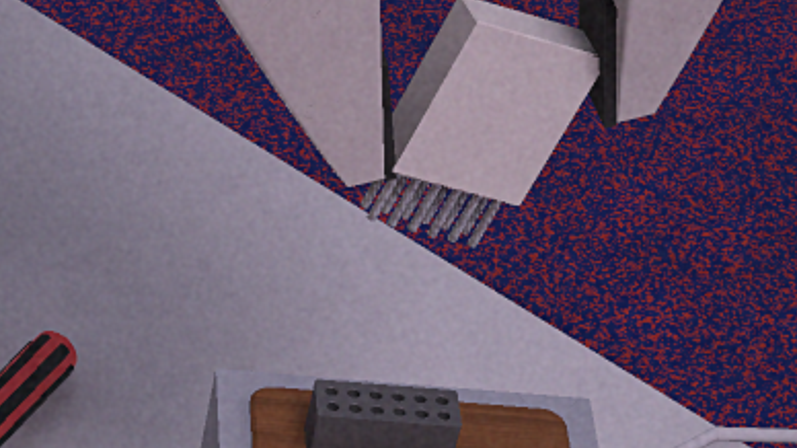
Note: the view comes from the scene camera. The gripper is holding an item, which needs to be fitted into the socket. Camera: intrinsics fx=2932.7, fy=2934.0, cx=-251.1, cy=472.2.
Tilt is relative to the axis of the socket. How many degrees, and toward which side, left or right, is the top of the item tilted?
15 degrees, right
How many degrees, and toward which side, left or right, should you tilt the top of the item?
15 degrees, left
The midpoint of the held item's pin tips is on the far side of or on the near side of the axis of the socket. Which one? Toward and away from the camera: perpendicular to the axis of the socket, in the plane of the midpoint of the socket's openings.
Far side
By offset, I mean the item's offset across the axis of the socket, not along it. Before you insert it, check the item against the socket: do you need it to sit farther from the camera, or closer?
Closer
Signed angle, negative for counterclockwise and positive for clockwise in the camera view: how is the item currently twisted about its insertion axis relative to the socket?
-11°
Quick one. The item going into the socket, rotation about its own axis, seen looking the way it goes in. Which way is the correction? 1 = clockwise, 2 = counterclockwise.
1
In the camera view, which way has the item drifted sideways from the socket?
To the left
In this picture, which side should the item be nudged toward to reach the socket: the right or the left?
It should be nudged toward the right.
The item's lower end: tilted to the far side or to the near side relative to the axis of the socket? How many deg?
13° to the near side
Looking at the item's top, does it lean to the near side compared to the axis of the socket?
No
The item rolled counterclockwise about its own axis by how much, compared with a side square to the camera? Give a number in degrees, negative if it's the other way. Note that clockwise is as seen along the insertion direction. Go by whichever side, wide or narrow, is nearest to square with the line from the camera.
32
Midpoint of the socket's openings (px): (387, 402)
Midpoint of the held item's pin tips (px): (417, 225)
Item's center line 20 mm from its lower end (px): (482, 115)
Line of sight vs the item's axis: 67°
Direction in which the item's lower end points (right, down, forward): [-0.35, 0.76, 0.55]
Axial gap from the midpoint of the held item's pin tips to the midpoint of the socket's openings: 35 mm
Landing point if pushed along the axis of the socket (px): (376, 395)
